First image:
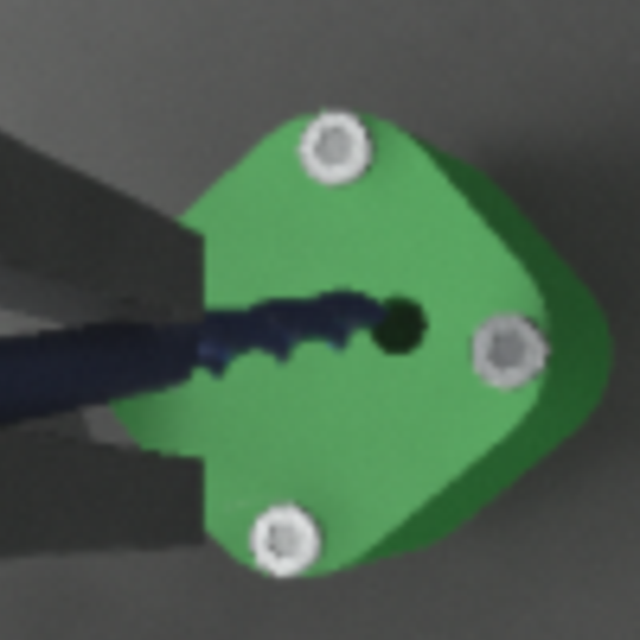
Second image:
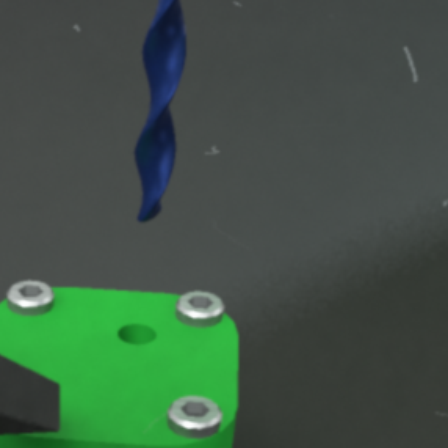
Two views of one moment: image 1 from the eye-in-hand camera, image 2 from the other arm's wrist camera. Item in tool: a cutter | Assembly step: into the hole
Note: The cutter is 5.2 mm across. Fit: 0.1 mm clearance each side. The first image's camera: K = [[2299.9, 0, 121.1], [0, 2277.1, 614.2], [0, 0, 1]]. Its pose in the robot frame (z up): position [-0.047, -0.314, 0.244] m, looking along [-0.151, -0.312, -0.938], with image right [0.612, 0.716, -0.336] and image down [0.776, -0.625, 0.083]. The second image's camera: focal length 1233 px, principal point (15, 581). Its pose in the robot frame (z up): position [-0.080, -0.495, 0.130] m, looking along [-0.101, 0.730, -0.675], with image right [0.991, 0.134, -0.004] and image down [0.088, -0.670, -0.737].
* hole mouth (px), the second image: (136, 334)
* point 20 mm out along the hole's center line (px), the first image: (343, 316)
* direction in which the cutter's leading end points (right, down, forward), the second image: [0.00, 0.65, 0.76]
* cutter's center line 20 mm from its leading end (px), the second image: (163, 63)

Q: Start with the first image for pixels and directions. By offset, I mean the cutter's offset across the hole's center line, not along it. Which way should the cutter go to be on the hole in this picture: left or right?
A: left

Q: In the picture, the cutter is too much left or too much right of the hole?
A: Too much right
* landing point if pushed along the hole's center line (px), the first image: (406, 325)
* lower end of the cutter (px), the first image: (359, 317)
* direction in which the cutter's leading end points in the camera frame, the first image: [0.41, -0.17, 0.89]
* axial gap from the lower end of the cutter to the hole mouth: 18 mm
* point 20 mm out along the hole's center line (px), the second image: (146, 198)

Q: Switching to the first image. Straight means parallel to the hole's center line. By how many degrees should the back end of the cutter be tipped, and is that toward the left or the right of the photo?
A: 5°, toward the right.
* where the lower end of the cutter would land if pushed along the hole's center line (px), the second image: (140, 332)

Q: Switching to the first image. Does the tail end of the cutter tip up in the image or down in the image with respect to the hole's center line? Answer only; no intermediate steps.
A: down
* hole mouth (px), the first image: (397, 325)
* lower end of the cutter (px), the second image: (149, 212)
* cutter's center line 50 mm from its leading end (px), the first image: (105, 362)
